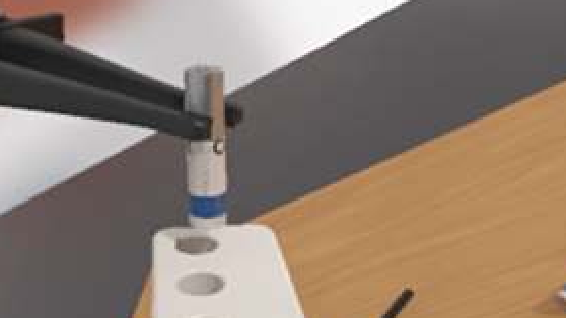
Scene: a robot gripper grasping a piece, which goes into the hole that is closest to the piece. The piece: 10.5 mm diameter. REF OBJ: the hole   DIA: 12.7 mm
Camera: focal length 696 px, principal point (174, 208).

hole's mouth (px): (196, 244)
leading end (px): (208, 222)
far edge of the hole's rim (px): (196, 235)
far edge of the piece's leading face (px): (207, 215)
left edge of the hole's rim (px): (174, 244)
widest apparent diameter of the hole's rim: 44 px
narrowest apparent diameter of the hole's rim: 19 px
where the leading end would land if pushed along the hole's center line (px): (208, 245)
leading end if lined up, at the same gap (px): (195, 221)
